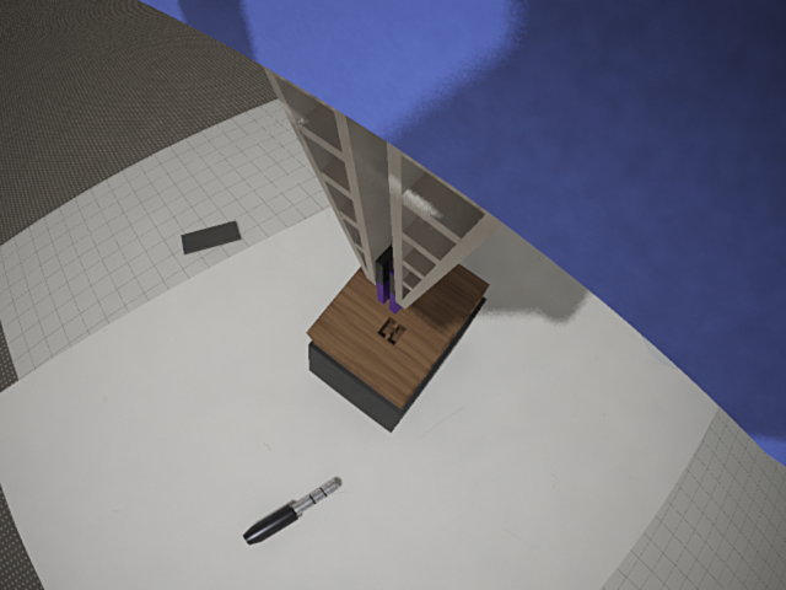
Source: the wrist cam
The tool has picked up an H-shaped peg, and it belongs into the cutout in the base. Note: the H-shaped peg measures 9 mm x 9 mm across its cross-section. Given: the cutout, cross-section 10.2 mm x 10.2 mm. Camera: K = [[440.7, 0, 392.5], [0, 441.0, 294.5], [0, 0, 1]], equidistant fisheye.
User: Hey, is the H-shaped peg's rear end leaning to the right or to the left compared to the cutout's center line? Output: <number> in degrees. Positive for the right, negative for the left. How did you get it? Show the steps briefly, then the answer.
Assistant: Tip at [394, 299]
10 mm back along its center line: [394, 290]
If it were straight, that would be at [394, 290]
The difference has a component of 0.3 px to the right
At about 2.78 px/mm, that's 0.3 / 2.78 = 0.1 mm
Its rear end leans asin(0.1 / 10) = 1° that way, so its tip points to the left
So: 1
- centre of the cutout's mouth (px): [391, 330]
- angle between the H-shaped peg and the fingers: 1°

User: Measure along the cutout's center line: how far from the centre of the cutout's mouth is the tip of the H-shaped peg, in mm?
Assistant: Unclear from nearly end-on: about 42 to 65 mm. A look from the side would settle it.
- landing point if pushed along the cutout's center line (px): [393, 331]
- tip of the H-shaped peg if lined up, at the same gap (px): [391, 297]
